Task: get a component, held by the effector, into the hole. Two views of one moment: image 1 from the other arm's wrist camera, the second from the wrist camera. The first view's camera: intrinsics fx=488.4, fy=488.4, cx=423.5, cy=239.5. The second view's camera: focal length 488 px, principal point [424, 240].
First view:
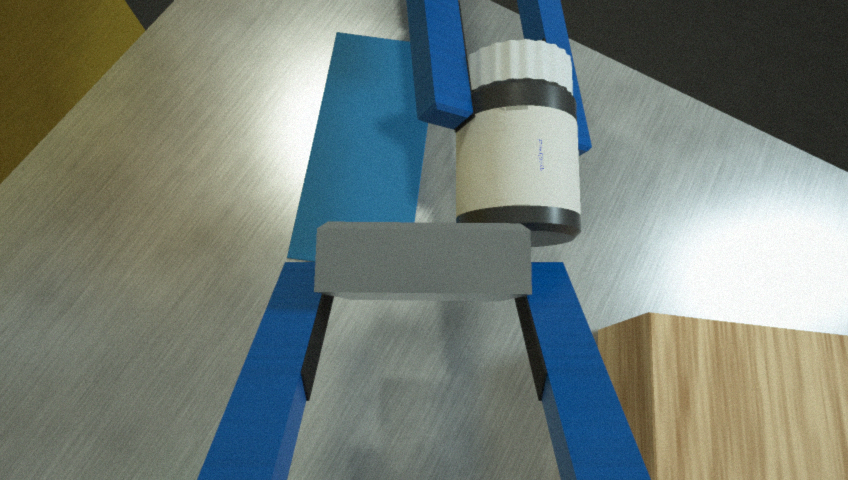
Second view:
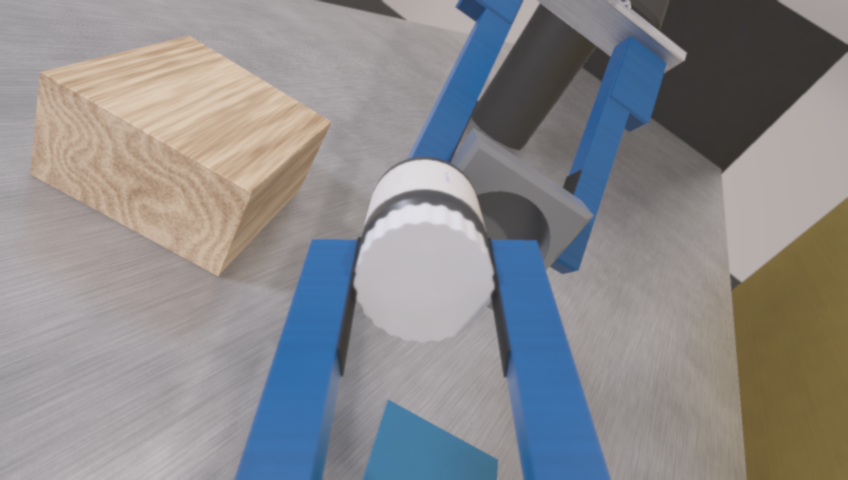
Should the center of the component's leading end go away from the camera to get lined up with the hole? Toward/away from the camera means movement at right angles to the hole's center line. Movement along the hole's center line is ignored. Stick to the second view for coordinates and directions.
Yes
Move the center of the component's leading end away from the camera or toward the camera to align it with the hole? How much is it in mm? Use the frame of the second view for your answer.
19.6 mm away
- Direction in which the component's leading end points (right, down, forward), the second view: [0.00, -0.43, 0.90]
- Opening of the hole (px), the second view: [495, 243]
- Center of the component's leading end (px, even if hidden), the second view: [424, 206]
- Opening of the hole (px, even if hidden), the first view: [418, 238]
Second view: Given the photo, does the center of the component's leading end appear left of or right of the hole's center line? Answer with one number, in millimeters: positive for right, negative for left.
-23.7
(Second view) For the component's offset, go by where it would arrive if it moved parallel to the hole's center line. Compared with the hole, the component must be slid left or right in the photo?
Right
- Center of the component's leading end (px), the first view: [517, 240]
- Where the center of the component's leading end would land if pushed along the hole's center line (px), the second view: [424, 205]
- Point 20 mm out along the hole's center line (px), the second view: [502, 268]
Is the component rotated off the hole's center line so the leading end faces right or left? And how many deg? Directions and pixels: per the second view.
0°
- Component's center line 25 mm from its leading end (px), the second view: [424, 234]
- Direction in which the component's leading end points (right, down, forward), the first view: [-0.01, 0.99, -0.15]
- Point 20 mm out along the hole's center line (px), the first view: [419, 175]
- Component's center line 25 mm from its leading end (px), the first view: [515, 162]
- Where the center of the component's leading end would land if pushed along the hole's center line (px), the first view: [517, 240]
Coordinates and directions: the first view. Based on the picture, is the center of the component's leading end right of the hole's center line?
Yes
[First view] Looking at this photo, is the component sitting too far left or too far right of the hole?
It's sitting too far right.
